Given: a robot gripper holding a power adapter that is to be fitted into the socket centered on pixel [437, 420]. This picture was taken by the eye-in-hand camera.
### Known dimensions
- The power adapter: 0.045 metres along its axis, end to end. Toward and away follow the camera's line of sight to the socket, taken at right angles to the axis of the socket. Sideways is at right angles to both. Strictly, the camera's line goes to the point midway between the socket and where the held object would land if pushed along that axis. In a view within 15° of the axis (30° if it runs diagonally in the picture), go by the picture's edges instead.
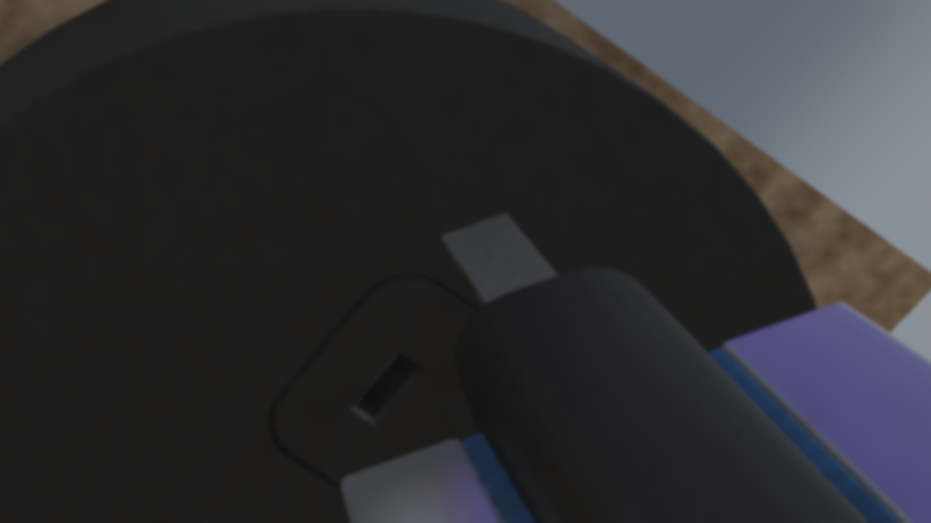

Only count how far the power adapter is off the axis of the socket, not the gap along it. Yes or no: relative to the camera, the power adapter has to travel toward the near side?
No
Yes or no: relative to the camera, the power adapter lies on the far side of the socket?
No
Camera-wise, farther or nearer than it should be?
Nearer
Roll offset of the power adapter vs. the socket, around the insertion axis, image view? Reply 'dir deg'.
cw 33
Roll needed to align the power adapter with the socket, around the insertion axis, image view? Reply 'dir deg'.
ccw 33
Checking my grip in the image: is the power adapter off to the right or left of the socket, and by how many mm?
Right, 11.6 mm
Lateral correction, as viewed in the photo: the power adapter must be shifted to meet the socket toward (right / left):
Left
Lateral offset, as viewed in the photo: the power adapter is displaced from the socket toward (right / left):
Right
